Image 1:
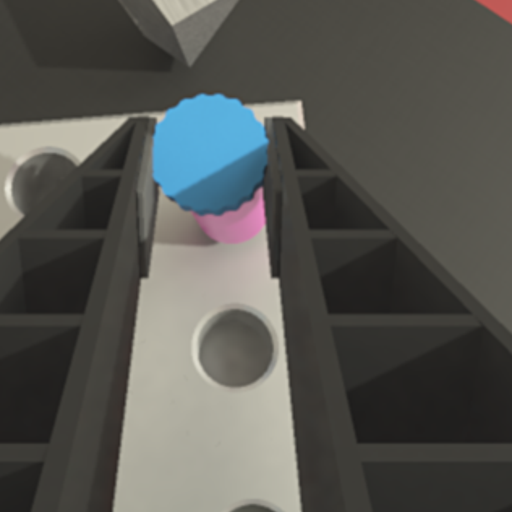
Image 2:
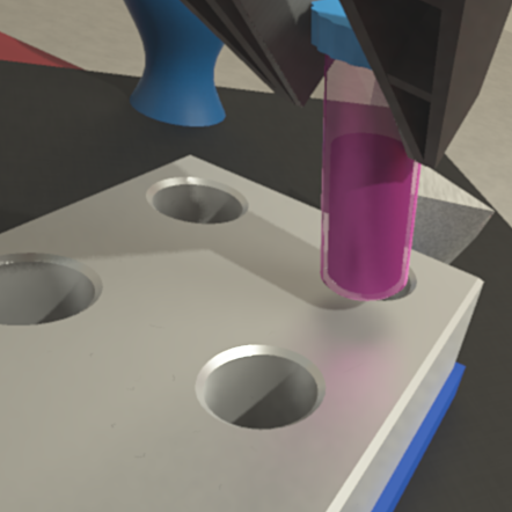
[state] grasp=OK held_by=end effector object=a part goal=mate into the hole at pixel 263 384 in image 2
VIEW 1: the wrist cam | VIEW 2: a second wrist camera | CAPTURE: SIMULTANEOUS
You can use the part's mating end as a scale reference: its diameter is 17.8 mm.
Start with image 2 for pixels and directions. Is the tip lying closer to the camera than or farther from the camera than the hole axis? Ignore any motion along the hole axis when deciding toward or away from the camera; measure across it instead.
farther
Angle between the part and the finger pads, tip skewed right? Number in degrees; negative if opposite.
6
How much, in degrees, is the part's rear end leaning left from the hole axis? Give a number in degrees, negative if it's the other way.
7
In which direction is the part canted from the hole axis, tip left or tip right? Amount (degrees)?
right, 7°
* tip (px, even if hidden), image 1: [232, 207]
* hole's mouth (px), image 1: [235, 347]
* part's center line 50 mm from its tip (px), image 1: [210, 155]
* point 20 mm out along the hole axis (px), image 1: [237, 336]
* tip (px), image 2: [364, 277]
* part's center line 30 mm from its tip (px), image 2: [373, 147]
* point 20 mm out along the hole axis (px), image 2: [276, 294]
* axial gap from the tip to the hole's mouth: 6.2 mm
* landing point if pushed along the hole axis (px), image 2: [359, 300]
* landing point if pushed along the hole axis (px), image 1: [232, 214]
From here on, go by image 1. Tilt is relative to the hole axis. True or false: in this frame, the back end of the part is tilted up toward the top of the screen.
False
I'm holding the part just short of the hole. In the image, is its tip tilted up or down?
Up
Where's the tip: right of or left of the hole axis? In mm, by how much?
left, 0.6 mm
